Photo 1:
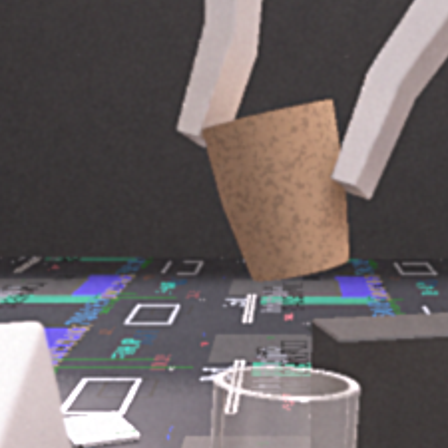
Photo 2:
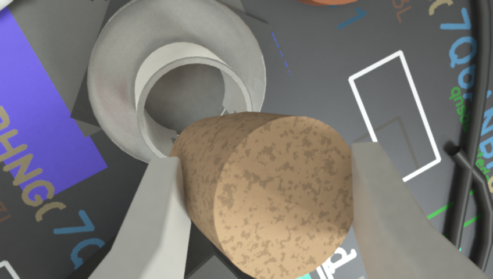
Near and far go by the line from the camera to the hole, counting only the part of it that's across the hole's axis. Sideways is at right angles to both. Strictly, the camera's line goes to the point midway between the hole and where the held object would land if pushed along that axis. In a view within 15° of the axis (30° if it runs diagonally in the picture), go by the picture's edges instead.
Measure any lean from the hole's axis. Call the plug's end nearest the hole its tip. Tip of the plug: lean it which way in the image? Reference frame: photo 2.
Right
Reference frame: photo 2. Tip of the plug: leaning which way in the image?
Left
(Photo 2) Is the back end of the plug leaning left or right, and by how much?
Right, 15.8°
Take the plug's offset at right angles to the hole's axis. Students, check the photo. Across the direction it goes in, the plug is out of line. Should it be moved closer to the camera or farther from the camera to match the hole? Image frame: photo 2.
Closer
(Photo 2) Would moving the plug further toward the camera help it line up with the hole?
Yes
